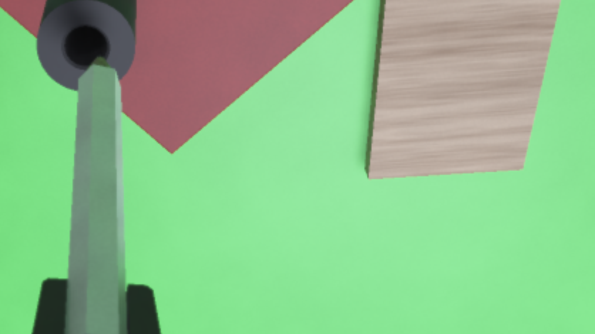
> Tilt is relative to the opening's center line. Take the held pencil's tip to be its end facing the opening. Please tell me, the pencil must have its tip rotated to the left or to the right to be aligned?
To the right.
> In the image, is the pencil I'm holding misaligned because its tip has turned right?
No
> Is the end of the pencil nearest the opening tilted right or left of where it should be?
left
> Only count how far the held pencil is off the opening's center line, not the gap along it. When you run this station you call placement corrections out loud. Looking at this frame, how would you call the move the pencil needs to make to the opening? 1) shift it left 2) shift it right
1
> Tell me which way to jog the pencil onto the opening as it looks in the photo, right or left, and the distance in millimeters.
Left, 3.9 millimeters
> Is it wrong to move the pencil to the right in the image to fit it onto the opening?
Yes
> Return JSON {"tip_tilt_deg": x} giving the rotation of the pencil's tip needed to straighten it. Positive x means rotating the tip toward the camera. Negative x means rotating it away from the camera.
{"tip_tilt_deg": -1.5}
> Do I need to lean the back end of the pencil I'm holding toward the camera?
Yes.
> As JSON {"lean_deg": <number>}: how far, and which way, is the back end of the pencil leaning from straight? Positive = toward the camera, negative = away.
{"lean_deg": -1.5}
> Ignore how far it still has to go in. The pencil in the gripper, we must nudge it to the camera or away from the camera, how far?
To the camera, 1.3 mm.
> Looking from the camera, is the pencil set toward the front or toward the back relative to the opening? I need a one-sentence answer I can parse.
It is set toward the back.
